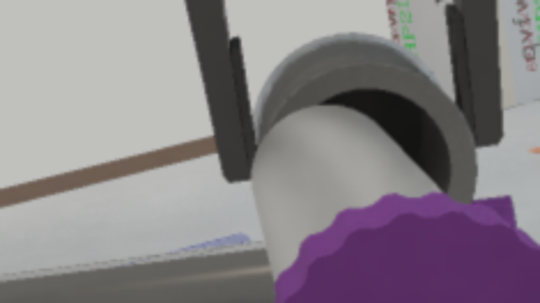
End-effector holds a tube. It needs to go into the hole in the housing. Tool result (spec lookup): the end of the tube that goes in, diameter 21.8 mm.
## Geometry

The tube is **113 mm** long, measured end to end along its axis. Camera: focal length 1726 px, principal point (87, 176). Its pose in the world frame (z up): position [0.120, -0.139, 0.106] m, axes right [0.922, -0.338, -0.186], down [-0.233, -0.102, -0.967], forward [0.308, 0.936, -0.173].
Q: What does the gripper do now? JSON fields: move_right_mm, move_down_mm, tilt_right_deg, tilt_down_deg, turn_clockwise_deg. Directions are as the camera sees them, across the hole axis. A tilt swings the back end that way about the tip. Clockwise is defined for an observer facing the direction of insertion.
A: {"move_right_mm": 6.4, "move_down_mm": -0.6, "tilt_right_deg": -3, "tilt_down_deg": 0, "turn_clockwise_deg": 0}
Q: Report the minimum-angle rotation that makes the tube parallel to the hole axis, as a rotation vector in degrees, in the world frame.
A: [-1, 0, -3]
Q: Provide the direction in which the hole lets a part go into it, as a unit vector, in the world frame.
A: [0.43, 0.90, -0.06]
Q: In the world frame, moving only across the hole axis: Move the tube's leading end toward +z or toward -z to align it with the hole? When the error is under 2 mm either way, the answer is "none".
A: none
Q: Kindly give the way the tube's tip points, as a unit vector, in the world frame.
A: [0.39, 0.92, -0.04]
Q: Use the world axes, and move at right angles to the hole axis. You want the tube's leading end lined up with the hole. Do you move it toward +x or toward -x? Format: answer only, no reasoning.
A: +x
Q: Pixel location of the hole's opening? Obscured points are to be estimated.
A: (367, 170)
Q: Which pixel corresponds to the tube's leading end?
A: (325, 177)
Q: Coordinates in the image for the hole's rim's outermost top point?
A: (369, 88)
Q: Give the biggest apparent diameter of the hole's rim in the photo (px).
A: 167 px
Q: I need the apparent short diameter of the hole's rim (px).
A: 163 px
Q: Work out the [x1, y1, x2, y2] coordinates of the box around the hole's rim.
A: [283, 88, 451, 251]
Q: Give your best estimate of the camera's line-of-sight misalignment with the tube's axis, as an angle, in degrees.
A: 9°
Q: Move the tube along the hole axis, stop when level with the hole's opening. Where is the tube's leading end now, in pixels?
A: (324, 173)
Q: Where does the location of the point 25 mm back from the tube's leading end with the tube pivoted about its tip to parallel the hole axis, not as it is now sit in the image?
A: (331, 203)
